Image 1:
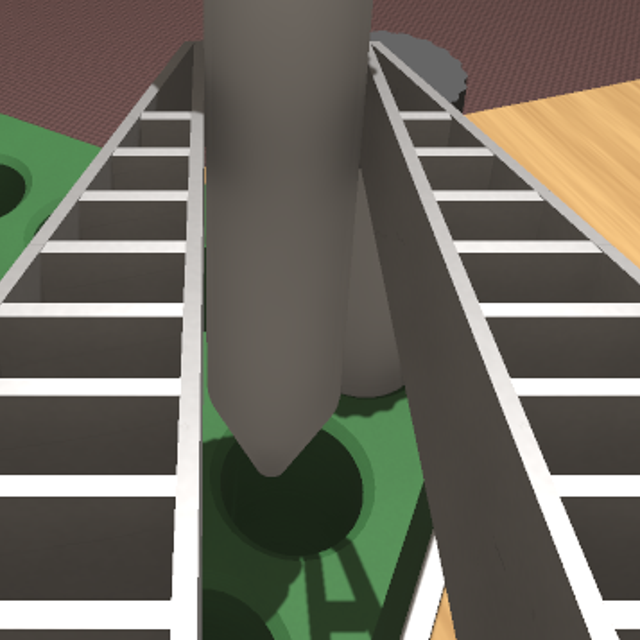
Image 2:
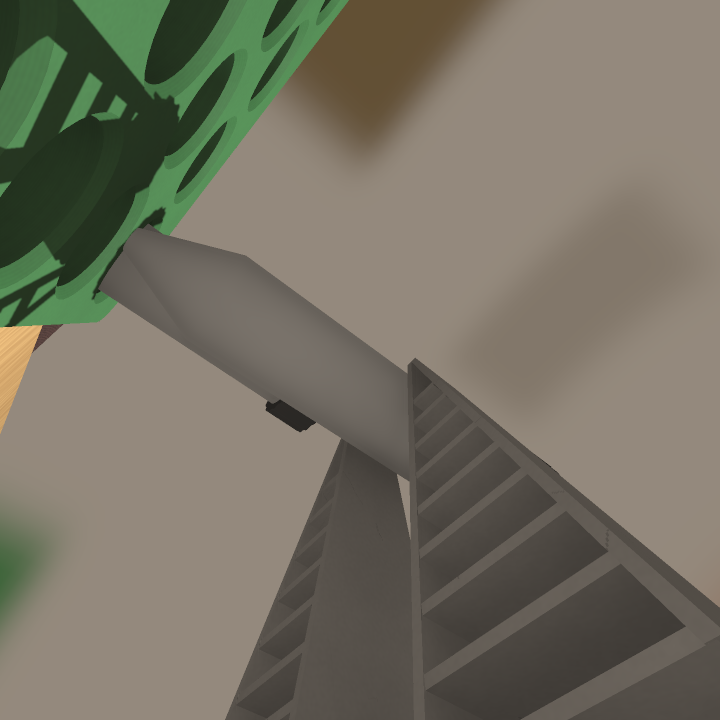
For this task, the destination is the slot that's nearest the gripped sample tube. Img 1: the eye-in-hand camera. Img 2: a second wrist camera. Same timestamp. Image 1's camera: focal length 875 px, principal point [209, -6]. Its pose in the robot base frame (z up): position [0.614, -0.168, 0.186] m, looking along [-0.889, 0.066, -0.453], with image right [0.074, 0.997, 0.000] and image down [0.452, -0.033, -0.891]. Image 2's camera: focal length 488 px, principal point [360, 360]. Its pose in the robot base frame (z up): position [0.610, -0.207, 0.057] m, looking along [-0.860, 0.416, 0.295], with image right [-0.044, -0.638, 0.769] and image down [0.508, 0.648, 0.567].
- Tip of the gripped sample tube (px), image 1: [270, 462]
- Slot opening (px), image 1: [291, 476]
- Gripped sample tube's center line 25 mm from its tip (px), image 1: [274, 365]
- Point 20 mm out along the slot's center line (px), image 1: [296, 403]
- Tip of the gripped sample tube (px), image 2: [131, 238]
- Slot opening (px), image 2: [105, 241]
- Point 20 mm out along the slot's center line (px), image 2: [186, 298]
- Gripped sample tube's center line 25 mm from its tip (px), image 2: [231, 307]
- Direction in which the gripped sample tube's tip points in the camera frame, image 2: [-0.77, -0.55, -0.32]
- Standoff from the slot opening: 4.0 mm
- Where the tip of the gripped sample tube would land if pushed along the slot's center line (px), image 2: [113, 226]
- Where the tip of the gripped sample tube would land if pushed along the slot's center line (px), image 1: [269, 476]

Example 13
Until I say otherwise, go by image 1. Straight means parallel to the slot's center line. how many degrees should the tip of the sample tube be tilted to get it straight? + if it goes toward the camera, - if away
-2°

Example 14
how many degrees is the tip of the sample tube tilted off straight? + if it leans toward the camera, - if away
+2°

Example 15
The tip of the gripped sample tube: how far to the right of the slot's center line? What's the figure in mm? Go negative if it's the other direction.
-4.1

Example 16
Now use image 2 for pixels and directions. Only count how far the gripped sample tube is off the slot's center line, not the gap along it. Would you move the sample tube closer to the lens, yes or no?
No

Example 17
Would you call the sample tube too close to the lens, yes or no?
Yes
